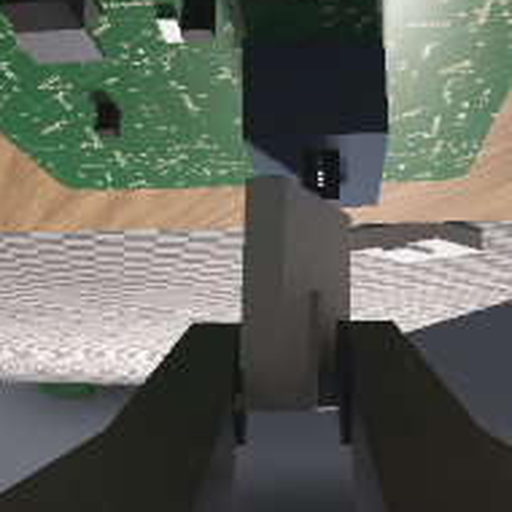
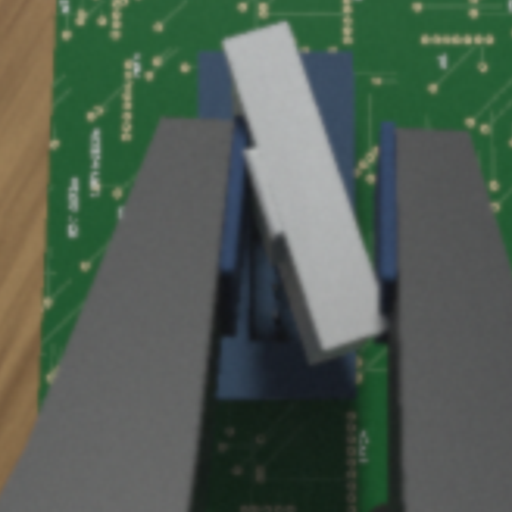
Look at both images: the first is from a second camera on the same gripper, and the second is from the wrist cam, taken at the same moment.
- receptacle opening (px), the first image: (319, 176)
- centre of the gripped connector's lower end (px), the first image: (303, 197)
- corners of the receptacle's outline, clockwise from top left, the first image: (294, 150), (339, 148), (339, 198), (303, 199)
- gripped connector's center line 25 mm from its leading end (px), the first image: (299, 378)
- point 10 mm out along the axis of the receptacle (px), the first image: (321, 245)
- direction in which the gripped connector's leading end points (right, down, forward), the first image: [0.02, -0.98, 0.22]
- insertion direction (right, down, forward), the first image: [-0.02, -0.97, 0.25]
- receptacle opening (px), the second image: (275, 219)
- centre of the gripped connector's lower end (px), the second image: (295, 238)
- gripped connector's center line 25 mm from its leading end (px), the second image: (302, 190)
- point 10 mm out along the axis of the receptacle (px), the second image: (272, 204)
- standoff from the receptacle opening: 3.6 mm
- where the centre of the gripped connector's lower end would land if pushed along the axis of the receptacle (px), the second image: (295, 243)
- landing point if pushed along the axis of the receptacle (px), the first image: (302, 172)

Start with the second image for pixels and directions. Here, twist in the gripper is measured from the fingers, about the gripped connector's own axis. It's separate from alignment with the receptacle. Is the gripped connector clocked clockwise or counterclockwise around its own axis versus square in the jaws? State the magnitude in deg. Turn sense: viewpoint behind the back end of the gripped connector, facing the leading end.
counterclockwise, 20.7°

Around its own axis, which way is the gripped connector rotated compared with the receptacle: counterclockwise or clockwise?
counterclockwise

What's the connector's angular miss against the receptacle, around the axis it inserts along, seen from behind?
18.0 degrees counterclockwise

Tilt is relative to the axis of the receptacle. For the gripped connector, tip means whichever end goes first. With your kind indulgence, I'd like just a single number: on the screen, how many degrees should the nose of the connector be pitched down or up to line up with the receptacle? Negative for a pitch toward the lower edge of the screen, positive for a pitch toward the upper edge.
+1.6°

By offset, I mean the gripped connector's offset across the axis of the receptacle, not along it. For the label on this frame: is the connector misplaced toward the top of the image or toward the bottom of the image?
Bottom

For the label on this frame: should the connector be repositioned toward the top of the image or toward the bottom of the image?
Top

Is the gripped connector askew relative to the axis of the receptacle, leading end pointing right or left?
left

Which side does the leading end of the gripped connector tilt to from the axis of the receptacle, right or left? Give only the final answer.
left
